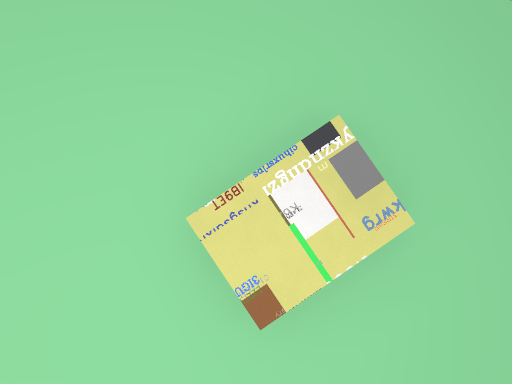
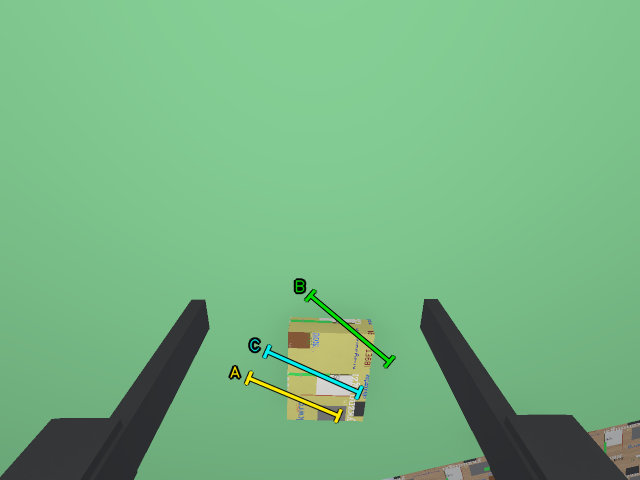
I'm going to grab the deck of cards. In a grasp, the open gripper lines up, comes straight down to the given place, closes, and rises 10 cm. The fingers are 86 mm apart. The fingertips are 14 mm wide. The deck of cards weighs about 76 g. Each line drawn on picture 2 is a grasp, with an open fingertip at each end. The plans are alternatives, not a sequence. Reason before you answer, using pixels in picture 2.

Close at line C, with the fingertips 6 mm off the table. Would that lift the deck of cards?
Open fingertips: (267, 351) and (359, 392)
Way in: a finger hits the deck of cards at (361, 410).
Answer: No.

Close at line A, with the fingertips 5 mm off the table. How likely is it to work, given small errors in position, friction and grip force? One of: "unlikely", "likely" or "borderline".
Open fingertips: (248, 378) and (338, 415)
Way in: clear.
The fingers overlap it by 12 mm from their tips.
They meet a corner or a slope.
That's too steep for friction to hold.
Answer: unlikely
